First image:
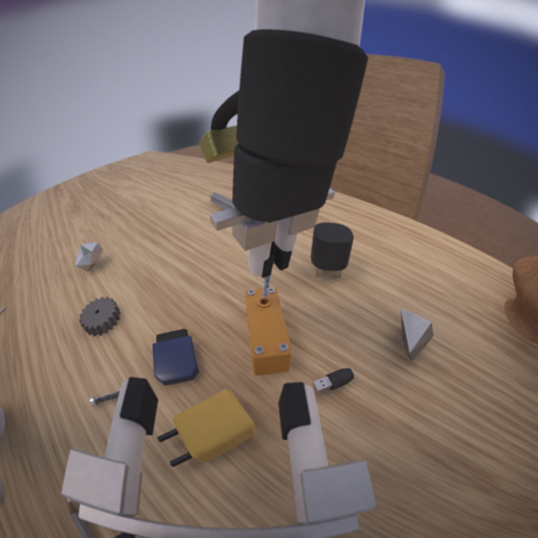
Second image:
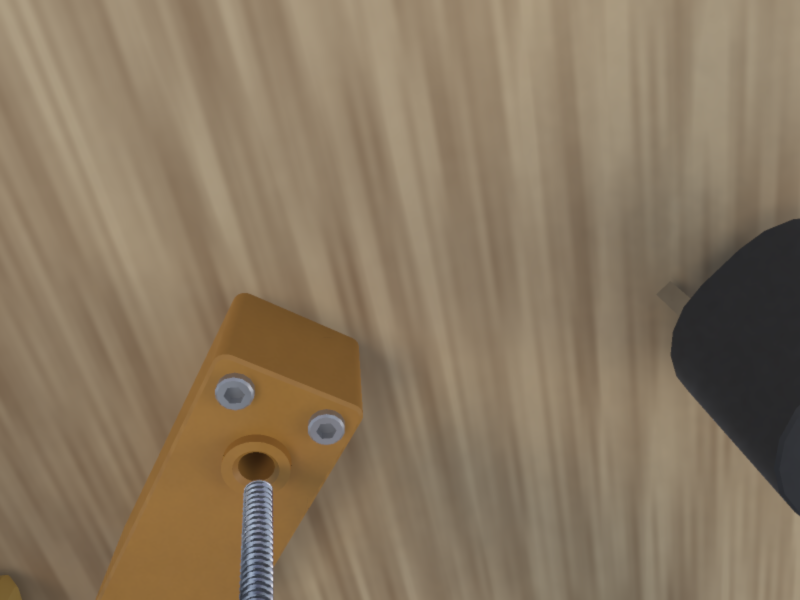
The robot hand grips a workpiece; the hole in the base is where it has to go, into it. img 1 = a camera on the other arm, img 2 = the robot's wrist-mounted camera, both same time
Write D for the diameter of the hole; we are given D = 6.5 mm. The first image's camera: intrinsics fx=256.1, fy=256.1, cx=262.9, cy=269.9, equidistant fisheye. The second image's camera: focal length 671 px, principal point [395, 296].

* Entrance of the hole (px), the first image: [264, 301]
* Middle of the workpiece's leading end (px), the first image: [265, 295]
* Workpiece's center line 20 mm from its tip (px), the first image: [267, 277]
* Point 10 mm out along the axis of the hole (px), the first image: [264, 292]
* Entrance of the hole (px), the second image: [255, 470]
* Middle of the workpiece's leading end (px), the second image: [258, 489]
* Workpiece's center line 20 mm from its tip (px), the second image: [256, 587]
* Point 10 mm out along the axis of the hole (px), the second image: [249, 509]
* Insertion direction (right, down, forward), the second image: [-0.08, -0.41, 0.91]
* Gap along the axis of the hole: 5.3 mm
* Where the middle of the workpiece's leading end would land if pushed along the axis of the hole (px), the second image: [261, 469]
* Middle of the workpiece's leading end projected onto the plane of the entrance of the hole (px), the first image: [265, 300]

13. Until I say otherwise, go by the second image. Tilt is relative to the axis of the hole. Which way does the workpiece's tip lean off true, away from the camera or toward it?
Toward

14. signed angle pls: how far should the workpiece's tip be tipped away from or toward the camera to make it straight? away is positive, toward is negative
+2°

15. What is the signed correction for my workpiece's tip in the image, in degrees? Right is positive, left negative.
6°

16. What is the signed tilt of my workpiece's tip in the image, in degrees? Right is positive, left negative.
-6°

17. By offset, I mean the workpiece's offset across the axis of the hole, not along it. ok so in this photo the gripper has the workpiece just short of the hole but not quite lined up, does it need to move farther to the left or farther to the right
farther to the left
